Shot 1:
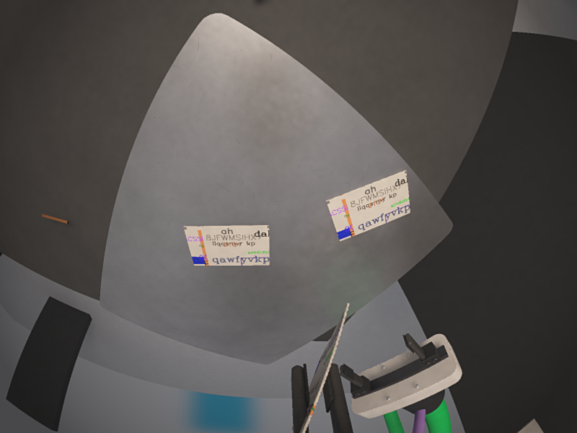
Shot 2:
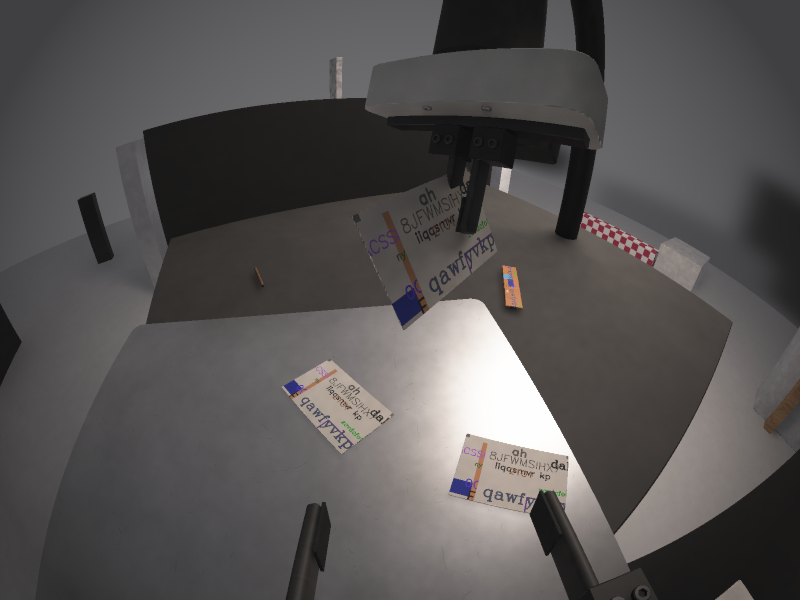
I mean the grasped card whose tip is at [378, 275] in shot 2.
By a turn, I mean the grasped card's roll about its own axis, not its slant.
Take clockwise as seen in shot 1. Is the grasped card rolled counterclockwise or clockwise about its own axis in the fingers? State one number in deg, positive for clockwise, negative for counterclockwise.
+23
